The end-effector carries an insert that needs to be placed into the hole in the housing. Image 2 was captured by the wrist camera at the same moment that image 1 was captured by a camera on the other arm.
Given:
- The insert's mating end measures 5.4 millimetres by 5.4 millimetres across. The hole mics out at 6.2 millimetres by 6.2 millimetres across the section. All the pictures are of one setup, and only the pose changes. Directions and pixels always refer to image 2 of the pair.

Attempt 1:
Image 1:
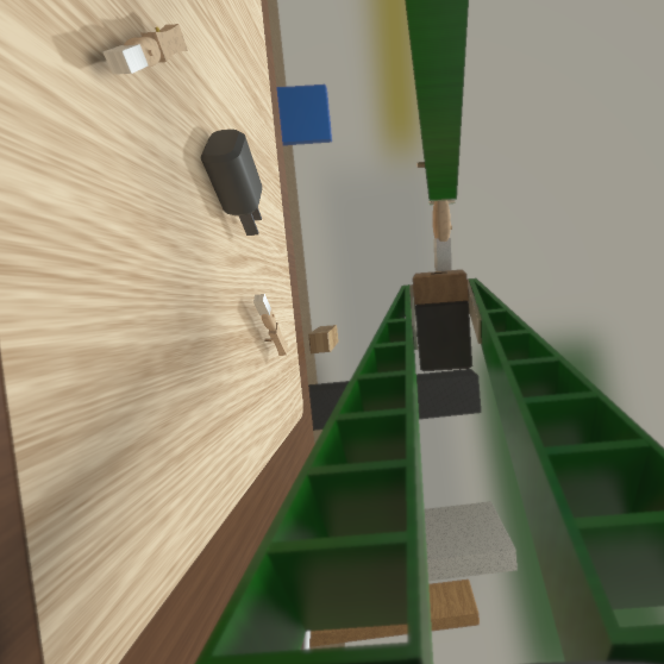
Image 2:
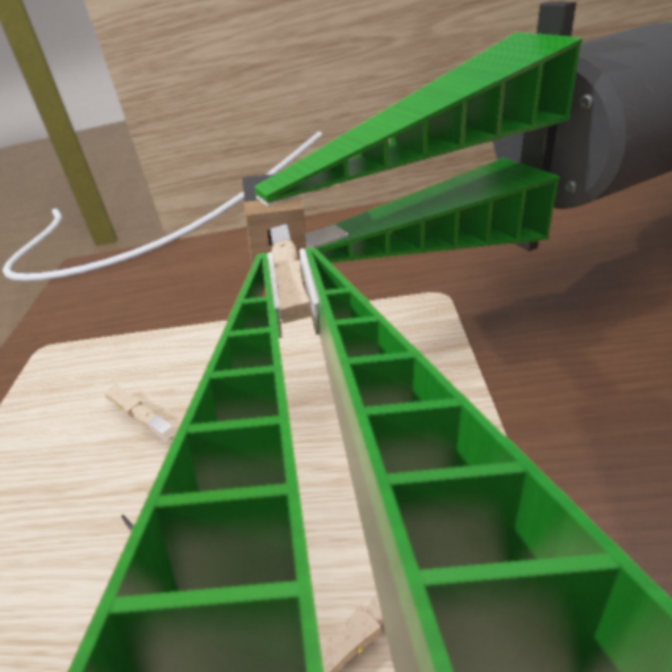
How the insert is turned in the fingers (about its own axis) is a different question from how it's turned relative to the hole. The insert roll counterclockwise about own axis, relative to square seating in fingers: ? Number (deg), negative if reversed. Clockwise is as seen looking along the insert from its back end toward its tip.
11
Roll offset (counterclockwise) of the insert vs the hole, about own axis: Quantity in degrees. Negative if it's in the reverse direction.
11
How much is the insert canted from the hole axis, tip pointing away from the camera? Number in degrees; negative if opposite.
2
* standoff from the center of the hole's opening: 0.8 mm

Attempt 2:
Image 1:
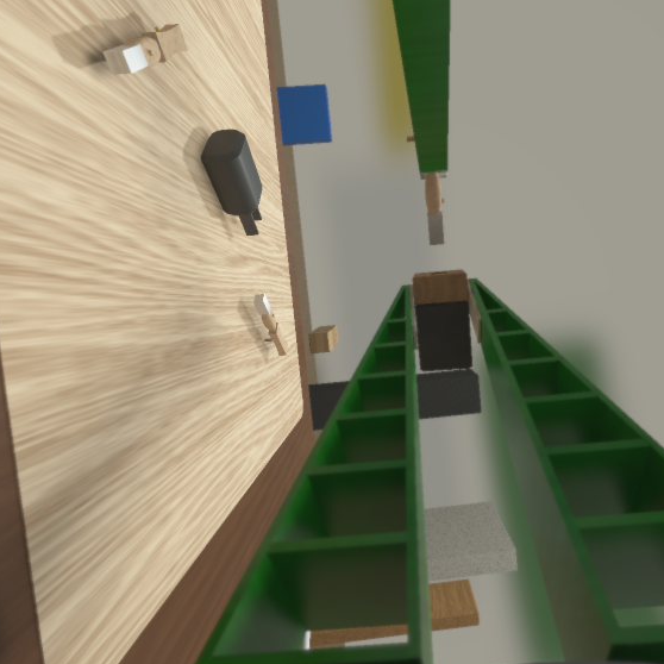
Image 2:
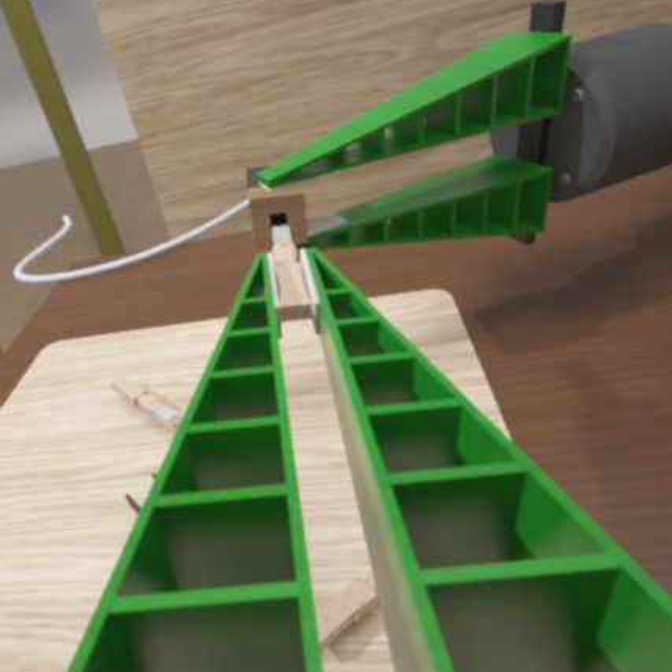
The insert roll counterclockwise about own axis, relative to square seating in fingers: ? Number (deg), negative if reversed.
0
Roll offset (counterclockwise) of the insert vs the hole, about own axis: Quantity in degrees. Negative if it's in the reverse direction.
0
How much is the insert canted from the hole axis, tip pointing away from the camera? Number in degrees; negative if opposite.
0
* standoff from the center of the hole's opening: 10.6 mm

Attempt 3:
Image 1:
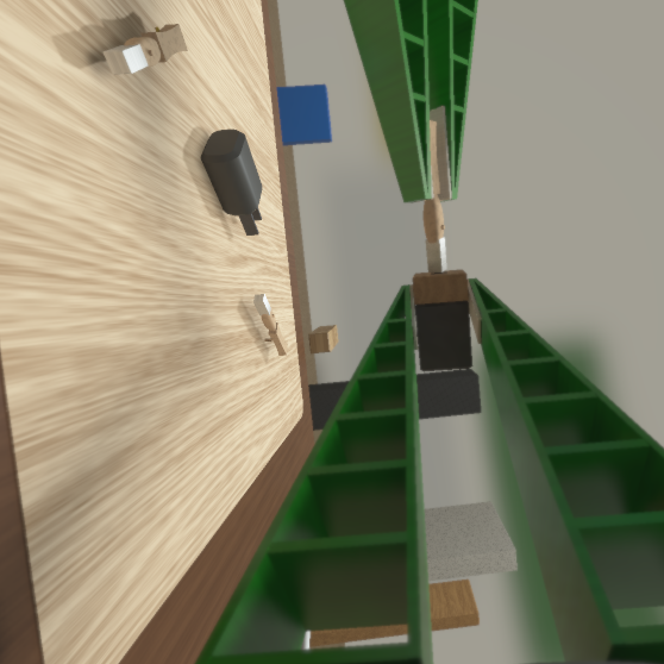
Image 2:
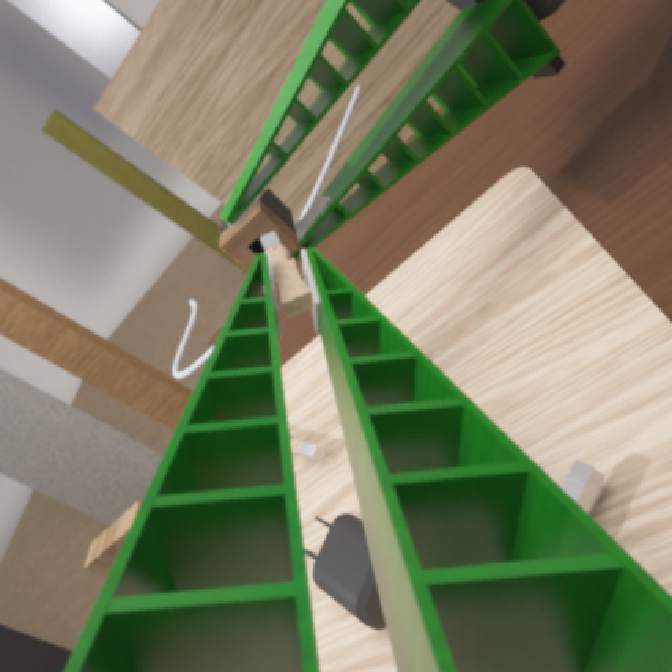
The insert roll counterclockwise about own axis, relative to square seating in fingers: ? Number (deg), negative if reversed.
18
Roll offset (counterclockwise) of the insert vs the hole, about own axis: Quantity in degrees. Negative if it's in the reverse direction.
-21
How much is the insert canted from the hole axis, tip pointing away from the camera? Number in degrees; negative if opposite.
4
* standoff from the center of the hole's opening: 1.1 mm

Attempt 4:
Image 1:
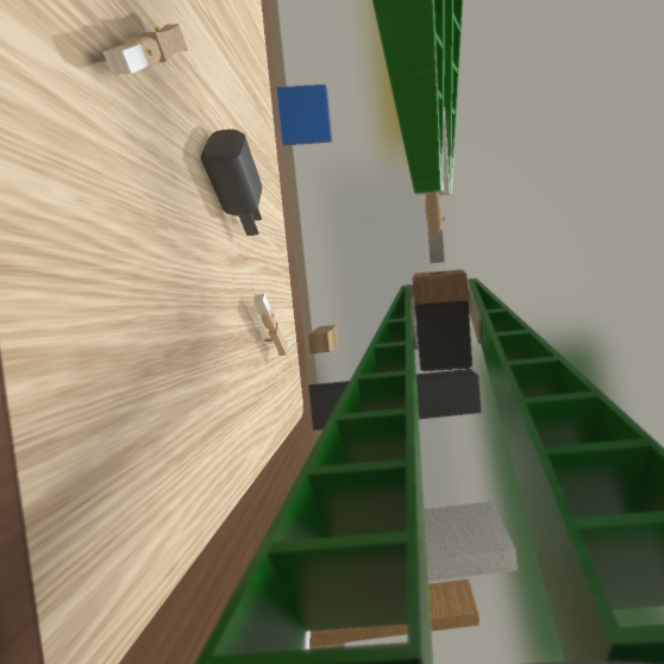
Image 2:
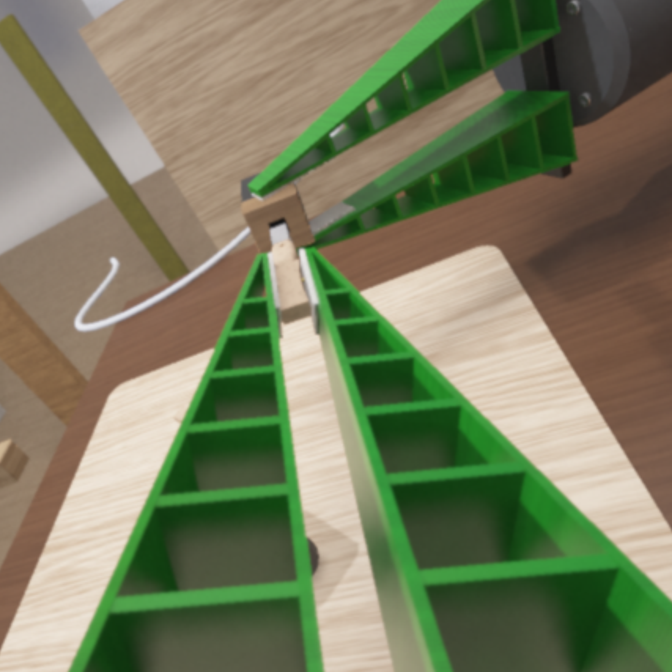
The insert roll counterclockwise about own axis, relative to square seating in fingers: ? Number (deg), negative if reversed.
16
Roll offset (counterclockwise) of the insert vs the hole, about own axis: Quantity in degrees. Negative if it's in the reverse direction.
0
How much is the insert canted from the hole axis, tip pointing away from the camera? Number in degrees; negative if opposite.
0
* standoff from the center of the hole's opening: 4.0 mm

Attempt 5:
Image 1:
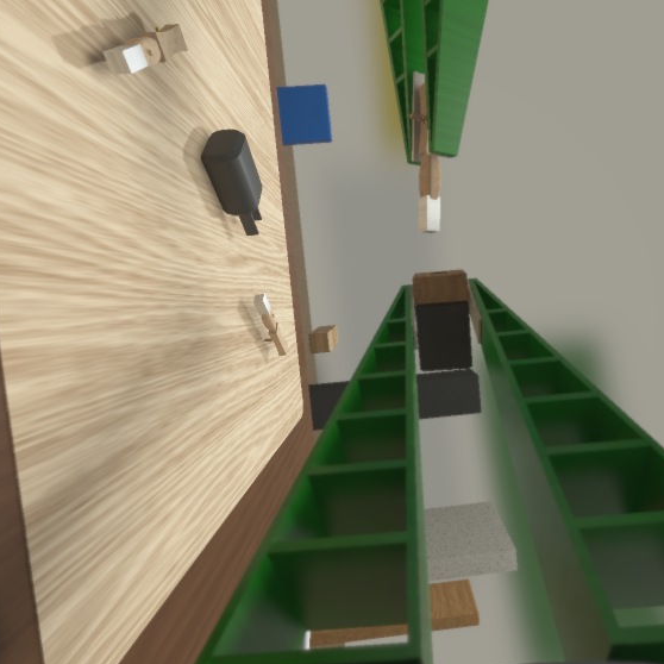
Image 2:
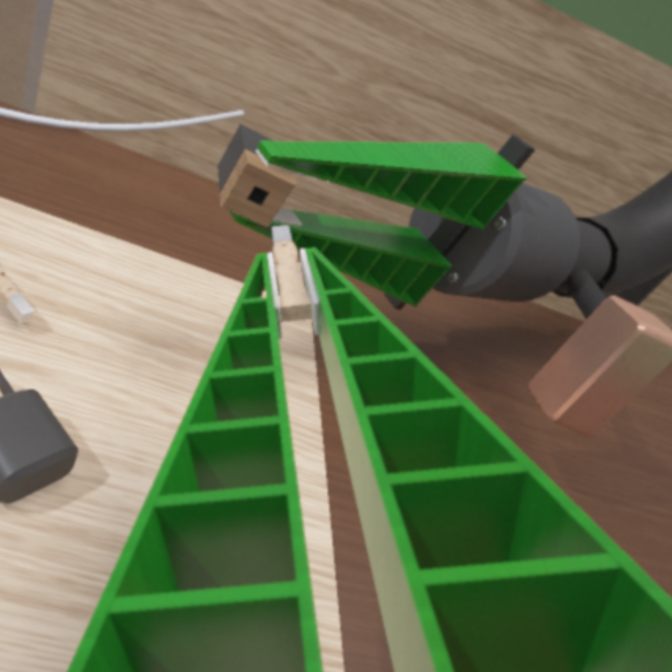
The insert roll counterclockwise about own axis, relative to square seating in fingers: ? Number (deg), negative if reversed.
0
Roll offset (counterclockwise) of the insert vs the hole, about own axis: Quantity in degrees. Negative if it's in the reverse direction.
35
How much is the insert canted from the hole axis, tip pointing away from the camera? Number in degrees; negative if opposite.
8
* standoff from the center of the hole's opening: 15.4 mm

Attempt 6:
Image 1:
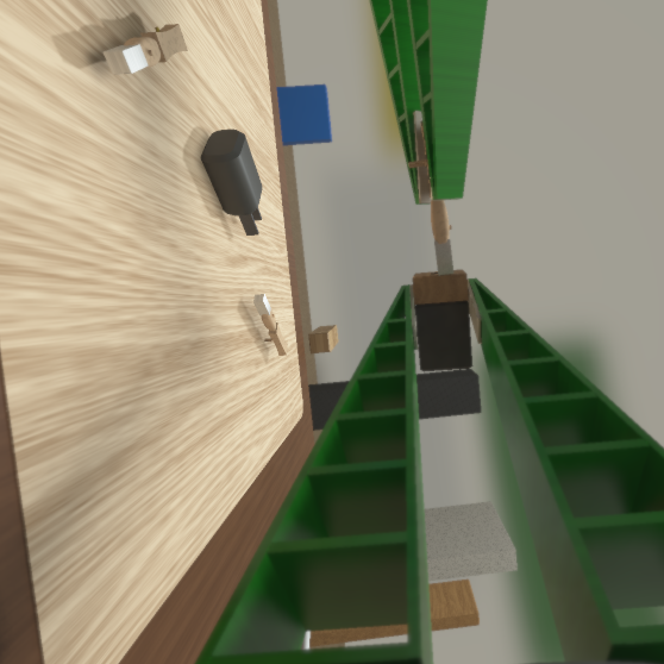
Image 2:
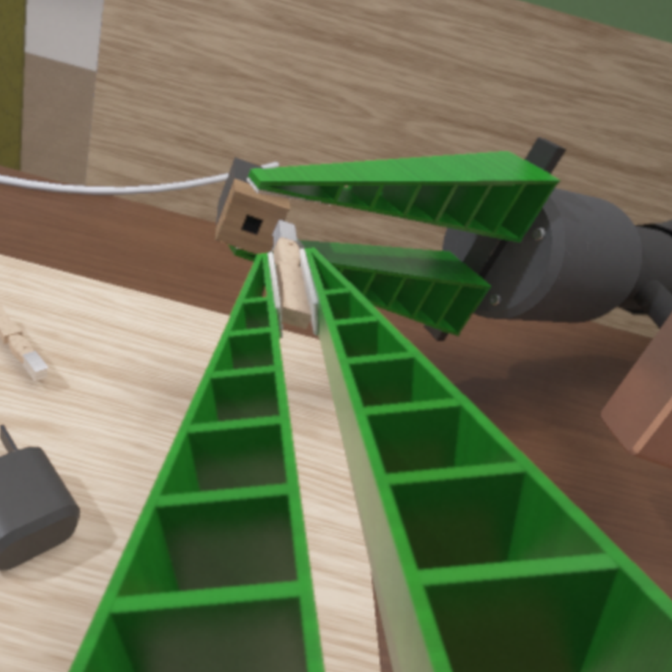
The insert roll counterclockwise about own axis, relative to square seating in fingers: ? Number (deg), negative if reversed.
-26
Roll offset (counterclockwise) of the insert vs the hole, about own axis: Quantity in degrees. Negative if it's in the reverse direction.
1
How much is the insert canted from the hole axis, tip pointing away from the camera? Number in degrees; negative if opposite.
-2
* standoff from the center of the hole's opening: 0.3 mm
